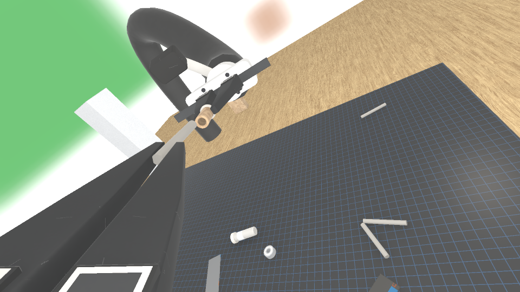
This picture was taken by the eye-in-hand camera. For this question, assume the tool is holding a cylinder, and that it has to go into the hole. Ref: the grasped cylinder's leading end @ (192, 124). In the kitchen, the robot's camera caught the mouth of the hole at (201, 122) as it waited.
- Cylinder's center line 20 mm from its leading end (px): (180, 136)
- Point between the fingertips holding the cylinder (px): (171, 146)
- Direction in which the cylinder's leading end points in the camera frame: [0.07, -0.42, 0.91]
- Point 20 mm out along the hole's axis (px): (196, 131)
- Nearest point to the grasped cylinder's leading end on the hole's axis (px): (193, 135)
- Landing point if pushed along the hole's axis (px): (200, 112)
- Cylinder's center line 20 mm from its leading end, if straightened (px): (184, 136)
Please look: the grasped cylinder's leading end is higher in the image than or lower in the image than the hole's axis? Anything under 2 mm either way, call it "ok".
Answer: Higher
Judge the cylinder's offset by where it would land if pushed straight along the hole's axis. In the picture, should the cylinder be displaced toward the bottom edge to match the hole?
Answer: Yes
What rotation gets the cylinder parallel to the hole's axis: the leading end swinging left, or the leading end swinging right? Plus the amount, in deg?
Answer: 6° left
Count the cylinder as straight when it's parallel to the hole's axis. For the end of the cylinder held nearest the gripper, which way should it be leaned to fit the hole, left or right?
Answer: right
